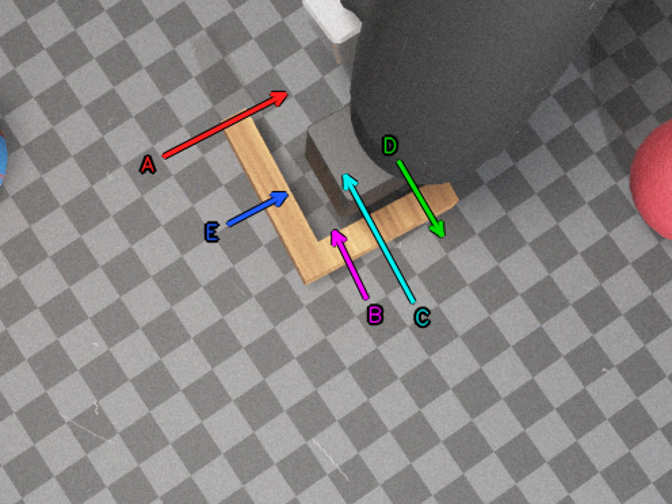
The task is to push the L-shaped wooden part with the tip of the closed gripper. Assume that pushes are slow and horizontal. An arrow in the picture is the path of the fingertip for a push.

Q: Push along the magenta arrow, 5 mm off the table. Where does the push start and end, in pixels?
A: From [366, 297] to [334, 232]

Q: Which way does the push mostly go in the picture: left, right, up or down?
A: up

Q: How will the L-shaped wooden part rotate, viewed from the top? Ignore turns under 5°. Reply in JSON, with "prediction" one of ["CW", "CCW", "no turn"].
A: {"prediction": "no turn"}
